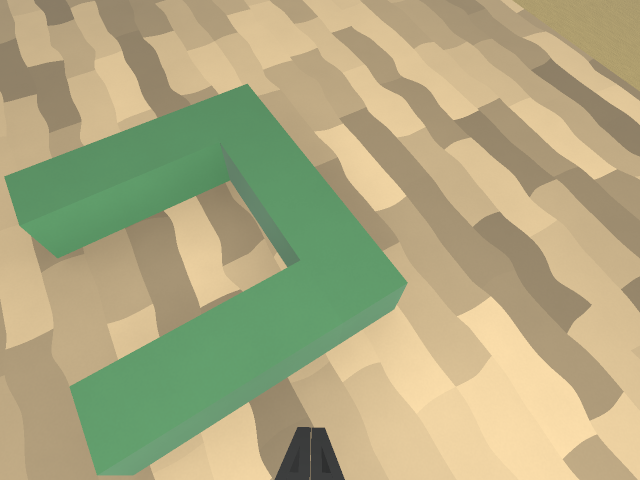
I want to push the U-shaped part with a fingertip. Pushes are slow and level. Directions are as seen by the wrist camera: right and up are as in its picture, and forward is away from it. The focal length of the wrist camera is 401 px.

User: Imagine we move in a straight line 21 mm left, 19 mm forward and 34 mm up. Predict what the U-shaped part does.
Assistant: It slides along with almost no turn.

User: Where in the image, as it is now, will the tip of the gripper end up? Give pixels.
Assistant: (254, 321)
